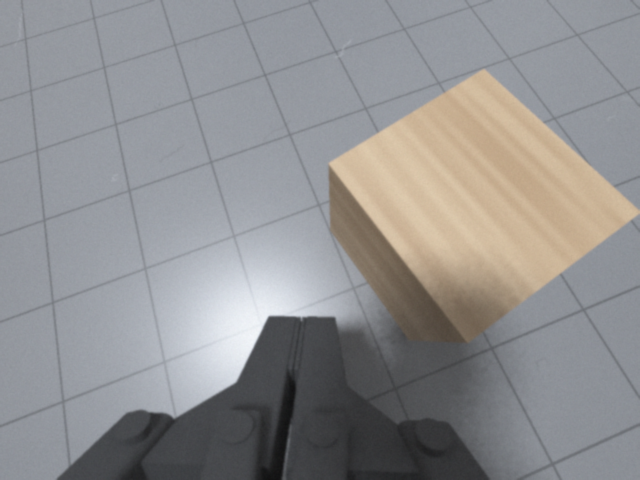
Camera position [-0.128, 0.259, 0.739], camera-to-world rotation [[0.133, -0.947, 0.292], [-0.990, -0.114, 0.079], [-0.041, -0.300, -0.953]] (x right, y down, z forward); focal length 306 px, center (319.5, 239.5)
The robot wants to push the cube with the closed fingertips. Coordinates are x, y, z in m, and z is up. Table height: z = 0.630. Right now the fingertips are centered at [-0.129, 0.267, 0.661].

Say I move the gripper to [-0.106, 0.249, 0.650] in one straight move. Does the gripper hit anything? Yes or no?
Yes
